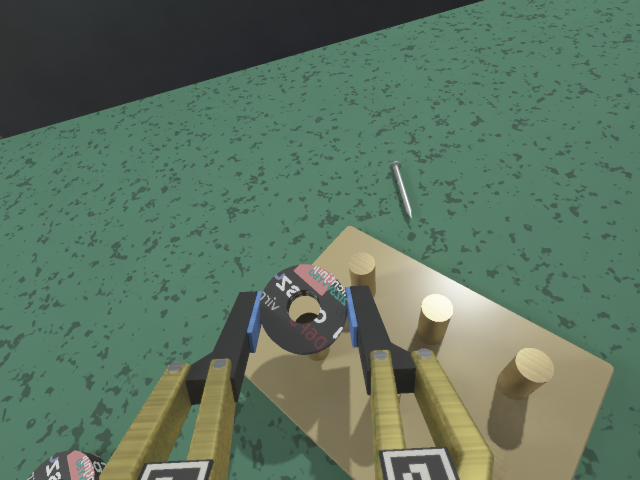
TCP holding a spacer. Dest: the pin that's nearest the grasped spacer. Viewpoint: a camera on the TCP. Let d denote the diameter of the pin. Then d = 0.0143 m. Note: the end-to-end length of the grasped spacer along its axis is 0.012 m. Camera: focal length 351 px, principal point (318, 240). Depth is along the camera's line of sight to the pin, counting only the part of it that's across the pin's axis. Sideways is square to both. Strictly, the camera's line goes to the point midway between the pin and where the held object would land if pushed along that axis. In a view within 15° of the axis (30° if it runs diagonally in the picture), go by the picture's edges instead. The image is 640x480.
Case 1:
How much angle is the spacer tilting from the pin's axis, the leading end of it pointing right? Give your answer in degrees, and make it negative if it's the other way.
-1
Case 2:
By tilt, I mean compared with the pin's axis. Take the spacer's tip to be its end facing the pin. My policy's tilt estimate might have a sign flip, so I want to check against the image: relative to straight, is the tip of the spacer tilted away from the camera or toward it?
The tip is tilted away from the camera.
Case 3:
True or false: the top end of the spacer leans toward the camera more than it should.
True
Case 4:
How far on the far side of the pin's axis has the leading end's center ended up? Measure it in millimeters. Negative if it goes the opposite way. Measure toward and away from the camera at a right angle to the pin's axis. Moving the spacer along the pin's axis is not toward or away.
4.4
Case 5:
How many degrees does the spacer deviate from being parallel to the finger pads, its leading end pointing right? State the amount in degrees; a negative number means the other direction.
0
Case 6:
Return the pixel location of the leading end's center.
(305, 311)
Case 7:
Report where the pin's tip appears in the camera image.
(308, 326)
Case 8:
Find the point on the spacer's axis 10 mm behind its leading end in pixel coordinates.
(303, 307)
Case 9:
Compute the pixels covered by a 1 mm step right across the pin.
2.1
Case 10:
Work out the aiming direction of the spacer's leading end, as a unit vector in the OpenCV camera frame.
[0.02, 0.38, 0.93]
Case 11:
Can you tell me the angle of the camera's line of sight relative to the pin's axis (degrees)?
25°
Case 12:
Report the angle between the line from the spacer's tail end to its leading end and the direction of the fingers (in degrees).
45°
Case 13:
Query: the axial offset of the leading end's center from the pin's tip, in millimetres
6.7 mm
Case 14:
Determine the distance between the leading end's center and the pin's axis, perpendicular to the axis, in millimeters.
4.6 mm
